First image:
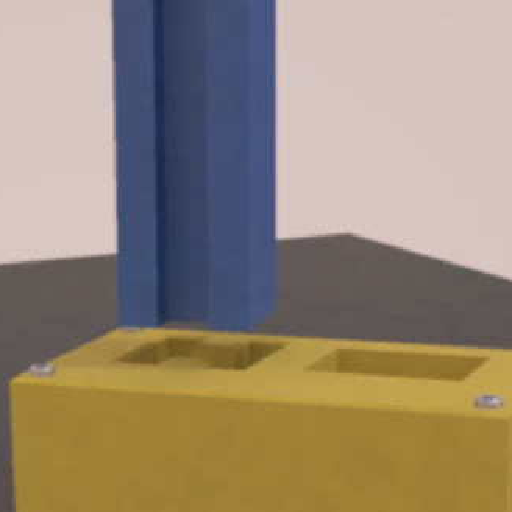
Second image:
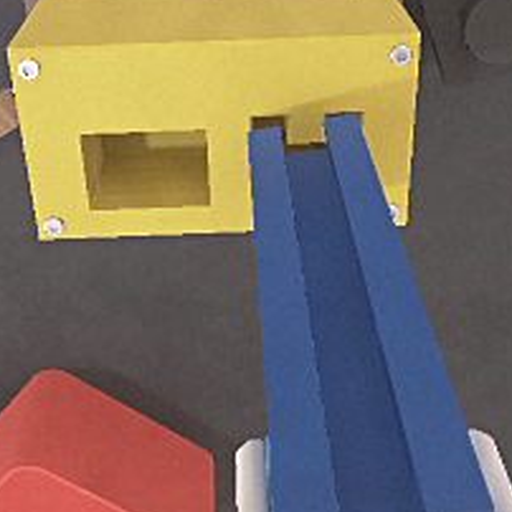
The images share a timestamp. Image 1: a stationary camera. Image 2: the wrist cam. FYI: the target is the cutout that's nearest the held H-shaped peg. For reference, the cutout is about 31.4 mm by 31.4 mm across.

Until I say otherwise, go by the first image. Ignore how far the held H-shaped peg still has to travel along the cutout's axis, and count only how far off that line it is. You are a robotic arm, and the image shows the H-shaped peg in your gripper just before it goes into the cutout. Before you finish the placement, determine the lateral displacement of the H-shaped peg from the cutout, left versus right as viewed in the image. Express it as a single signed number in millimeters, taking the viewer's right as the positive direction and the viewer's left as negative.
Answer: -0.8 mm
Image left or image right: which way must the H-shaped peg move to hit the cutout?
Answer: Image right
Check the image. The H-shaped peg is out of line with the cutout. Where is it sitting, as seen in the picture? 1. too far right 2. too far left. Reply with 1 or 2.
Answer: 2
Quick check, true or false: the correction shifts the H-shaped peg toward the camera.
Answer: False
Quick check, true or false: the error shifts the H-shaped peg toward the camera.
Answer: True
